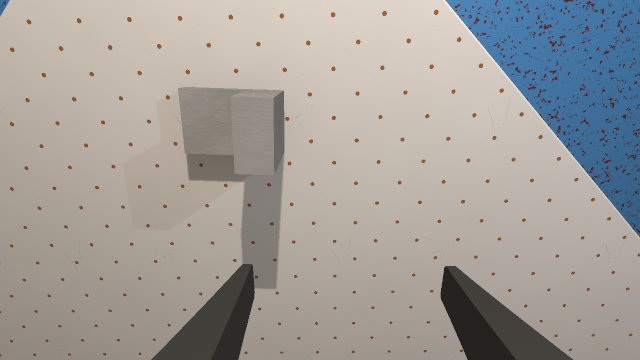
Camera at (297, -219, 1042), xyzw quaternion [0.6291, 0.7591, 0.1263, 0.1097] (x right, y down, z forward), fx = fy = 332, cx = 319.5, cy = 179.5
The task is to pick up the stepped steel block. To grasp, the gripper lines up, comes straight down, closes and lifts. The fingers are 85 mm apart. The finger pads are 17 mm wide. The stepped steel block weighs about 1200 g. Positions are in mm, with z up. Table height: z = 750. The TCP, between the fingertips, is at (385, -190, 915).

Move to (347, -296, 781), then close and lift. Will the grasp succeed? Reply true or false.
false
